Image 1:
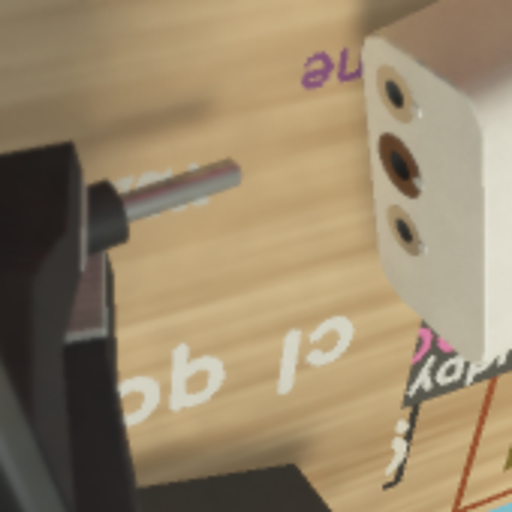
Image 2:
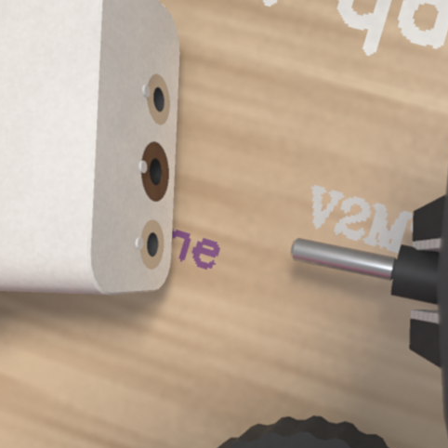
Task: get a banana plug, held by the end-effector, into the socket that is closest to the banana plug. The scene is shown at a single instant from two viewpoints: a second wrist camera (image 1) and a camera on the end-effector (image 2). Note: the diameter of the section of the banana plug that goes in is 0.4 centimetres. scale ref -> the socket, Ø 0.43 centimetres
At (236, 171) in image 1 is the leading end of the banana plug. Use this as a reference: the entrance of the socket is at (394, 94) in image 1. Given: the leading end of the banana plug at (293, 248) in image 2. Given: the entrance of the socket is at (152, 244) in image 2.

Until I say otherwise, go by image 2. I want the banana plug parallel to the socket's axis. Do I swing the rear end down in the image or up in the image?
Up
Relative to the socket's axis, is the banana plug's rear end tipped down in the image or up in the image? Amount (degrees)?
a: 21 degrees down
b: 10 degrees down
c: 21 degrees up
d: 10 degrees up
b
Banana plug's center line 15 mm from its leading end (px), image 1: (135, 204)
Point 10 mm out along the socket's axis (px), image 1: (333, 124)
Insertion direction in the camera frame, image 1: [0.88, -0.43, 0.19]
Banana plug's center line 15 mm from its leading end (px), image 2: (378, 266)
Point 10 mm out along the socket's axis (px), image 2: (207, 246)
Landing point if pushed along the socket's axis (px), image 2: (152, 244)
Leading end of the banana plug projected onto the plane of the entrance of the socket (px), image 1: (394, 93)
